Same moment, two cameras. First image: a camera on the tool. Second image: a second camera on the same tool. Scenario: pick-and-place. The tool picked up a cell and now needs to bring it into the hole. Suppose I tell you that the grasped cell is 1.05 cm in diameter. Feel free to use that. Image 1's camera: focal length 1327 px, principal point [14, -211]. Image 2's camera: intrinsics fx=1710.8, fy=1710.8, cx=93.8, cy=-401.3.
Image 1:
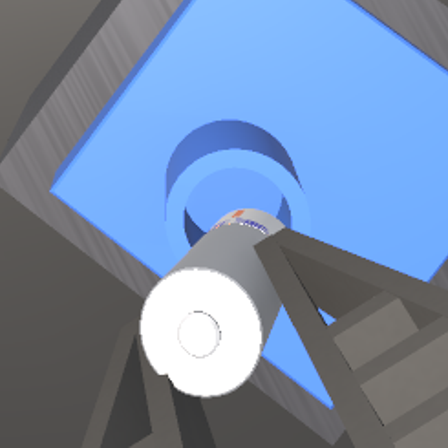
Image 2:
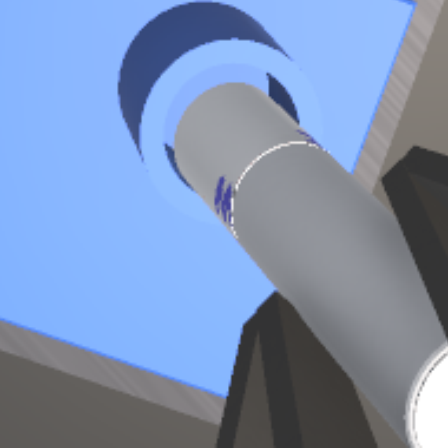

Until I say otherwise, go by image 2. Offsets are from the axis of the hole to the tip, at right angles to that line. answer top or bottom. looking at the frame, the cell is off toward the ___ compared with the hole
top
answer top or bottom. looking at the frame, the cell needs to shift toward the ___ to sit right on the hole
bottom
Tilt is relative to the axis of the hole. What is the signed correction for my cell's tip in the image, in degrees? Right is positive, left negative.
11°
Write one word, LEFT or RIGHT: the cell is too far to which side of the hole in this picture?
LEFT
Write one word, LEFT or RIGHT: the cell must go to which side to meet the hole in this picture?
RIGHT
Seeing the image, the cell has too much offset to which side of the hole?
The left
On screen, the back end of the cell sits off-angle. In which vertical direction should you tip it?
Up
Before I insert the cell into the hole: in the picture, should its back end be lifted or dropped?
Lifted
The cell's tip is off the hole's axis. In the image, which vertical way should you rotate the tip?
Down
